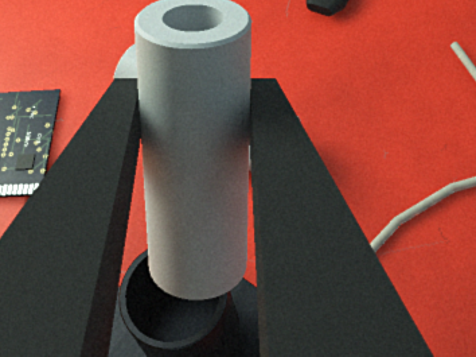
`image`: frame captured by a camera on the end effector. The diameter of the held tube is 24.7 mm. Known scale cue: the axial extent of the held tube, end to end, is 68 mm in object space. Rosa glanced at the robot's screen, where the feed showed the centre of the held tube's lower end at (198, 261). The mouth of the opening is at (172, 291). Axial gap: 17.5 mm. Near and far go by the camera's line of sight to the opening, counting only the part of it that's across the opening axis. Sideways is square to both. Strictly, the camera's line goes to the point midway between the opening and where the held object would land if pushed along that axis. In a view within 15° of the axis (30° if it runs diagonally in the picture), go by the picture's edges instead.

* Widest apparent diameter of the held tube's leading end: 98 px
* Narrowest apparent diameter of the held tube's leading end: 72 px
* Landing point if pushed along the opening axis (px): (207, 286)
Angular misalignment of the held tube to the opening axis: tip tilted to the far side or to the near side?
Near side
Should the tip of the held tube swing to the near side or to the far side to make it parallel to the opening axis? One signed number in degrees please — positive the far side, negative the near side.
+19
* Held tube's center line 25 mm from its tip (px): (196, 182)
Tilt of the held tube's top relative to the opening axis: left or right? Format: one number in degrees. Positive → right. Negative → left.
+16
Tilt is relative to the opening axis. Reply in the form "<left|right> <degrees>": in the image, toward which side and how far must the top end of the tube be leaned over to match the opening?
left 16
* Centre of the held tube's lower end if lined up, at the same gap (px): (160, 267)
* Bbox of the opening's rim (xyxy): [125, 245, 220, 342]
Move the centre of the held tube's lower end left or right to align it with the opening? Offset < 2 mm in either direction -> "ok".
Left
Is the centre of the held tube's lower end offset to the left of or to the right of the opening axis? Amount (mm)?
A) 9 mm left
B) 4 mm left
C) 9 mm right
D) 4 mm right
C
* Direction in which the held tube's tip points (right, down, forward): [0.00, 0.89, 0.45]
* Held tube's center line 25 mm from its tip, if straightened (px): (181, 218)
